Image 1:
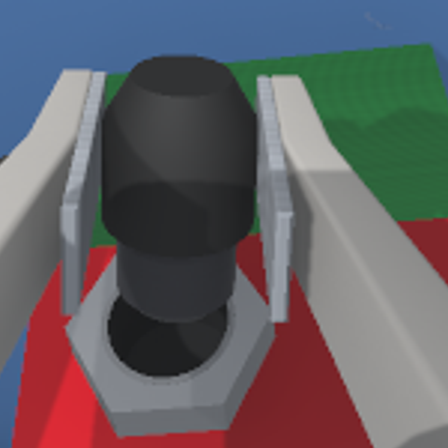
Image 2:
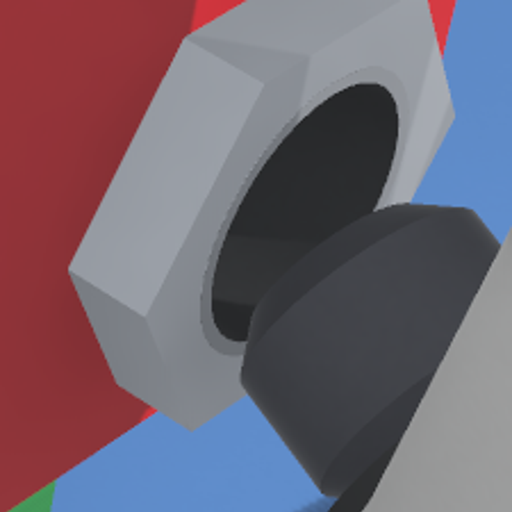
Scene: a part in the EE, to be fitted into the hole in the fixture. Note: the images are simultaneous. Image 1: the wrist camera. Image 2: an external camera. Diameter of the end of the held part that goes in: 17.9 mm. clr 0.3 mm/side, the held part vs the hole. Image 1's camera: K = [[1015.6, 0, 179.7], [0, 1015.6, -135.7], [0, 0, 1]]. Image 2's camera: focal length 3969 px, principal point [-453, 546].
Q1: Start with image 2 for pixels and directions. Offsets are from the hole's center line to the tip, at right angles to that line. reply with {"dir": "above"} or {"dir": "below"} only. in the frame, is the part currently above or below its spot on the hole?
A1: {"dir": "below"}
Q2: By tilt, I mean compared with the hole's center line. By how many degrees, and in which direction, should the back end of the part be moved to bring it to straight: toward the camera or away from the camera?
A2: 6°, toward the camera
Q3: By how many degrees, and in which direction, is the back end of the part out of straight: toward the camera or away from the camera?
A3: 6°, away from the camera
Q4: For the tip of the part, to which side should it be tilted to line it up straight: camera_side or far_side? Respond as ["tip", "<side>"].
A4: ["tip", "far_side"]
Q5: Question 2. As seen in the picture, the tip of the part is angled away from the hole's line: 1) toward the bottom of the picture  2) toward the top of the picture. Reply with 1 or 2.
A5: 2
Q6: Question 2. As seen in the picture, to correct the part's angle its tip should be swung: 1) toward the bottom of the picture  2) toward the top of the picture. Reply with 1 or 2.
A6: 1
